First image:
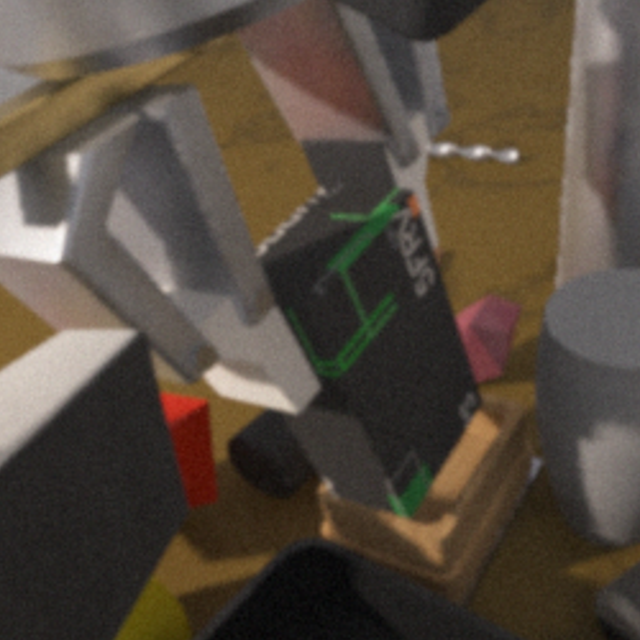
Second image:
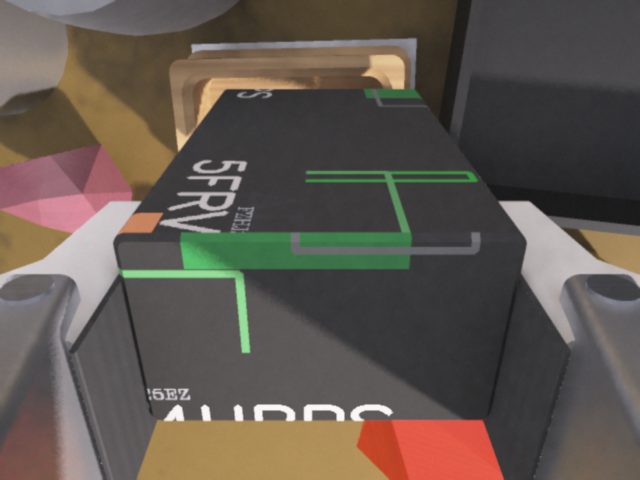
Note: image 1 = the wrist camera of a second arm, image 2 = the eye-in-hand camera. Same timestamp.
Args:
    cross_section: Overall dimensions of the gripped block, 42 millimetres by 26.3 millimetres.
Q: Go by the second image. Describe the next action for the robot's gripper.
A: Tilt the gripped block's rear end 7° left and 8° up in the image, pivoting on its leading end. Move the gripped block 9.4 mm left. Then push it straight in.

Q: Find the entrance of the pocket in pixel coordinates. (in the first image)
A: (427, 447)

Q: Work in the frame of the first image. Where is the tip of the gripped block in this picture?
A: (410, 447)

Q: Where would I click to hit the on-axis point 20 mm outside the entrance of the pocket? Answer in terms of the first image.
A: (419, 395)

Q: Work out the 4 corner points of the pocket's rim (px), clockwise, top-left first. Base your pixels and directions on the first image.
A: (419, 385), (508, 410), (436, 523), (336, 488)

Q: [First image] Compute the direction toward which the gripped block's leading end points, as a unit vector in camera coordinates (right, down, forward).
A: [0.22, 0.71, 0.67]

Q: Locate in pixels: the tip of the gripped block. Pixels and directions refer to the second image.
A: (319, 147)

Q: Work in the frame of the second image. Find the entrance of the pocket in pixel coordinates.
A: (286, 144)

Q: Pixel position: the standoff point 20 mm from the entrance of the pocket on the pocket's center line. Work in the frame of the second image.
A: (268, 161)

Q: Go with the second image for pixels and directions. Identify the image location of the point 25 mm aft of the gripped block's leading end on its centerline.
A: (319, 190)

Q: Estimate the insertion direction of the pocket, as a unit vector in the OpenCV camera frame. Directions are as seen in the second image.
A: [0.13, -0.35, 0.93]

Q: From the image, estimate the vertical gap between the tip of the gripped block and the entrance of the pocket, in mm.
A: 8.9

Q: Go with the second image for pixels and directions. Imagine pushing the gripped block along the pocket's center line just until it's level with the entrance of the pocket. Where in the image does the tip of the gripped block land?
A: (324, 140)

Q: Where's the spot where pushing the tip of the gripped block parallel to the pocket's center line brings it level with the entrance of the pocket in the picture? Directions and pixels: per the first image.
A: (413, 470)

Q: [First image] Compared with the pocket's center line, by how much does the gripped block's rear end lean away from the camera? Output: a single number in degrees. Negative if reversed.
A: -1

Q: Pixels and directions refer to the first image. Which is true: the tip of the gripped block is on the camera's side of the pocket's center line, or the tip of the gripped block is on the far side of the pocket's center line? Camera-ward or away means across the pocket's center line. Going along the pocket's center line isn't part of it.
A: Camera's side

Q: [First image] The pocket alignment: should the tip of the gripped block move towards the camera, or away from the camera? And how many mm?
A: 8.2 mm away

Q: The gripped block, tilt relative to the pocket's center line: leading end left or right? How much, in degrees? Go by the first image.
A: 11° right

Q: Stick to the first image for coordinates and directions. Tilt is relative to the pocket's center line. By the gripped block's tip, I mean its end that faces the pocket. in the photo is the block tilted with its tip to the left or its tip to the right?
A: right
